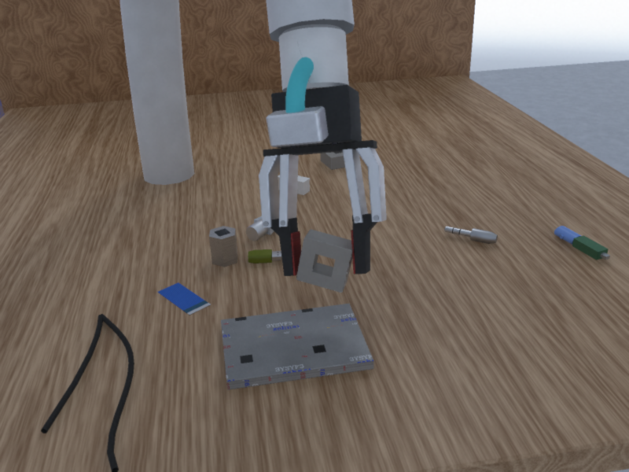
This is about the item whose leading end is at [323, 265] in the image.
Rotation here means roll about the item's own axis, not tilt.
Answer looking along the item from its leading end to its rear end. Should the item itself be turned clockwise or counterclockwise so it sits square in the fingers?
Counterclockwise
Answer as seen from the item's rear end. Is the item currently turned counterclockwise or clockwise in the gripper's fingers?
Counterclockwise
